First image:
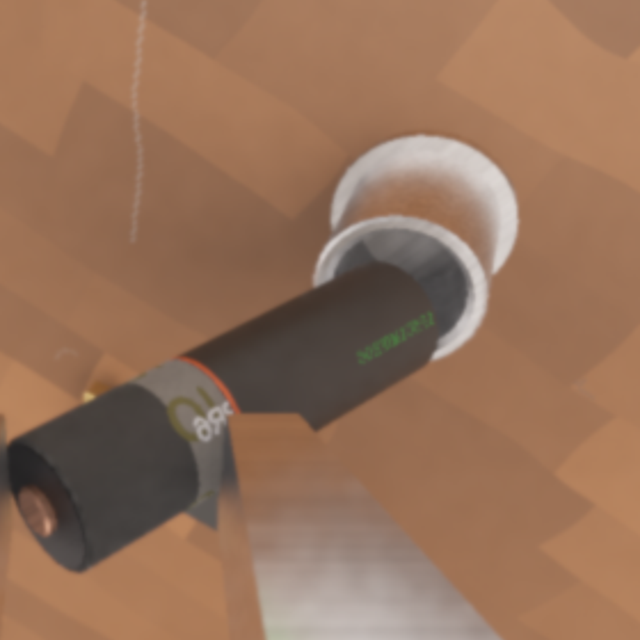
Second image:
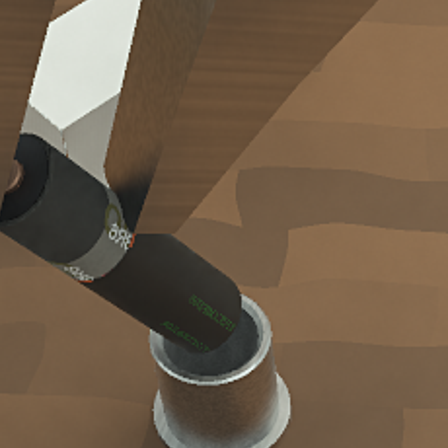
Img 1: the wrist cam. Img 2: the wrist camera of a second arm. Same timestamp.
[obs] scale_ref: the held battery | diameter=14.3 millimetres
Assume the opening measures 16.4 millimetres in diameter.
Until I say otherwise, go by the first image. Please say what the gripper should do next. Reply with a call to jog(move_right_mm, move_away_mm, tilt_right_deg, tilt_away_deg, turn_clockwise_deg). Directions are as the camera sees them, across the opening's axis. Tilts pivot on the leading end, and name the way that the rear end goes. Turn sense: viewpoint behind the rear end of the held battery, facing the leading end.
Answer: jog(0.0, 0.0, 29, -6, 0)

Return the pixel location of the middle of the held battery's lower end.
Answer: (389, 316)

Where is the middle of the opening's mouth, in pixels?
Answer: (397, 295)

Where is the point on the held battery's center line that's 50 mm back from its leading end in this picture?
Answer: (43, 507)

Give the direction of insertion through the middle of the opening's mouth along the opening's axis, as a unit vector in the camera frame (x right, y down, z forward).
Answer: [0.38, -0.54, 0.76]

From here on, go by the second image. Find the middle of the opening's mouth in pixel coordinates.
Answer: (210, 334)

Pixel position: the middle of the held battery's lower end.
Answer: (206, 314)

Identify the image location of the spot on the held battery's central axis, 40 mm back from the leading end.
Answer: (55, 209)

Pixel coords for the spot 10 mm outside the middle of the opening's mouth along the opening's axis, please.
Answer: (203, 295)

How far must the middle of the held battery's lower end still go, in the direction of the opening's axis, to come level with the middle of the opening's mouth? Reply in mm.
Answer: 5.3 mm

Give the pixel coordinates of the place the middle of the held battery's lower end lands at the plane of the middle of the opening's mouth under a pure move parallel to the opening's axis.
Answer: (210, 334)

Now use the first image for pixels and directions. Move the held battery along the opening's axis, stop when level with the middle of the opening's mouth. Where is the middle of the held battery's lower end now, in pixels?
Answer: (396, 295)

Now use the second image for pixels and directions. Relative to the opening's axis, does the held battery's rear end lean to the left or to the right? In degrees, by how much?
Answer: Left, 29 deg

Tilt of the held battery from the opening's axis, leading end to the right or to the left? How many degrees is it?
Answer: Right, 29 deg
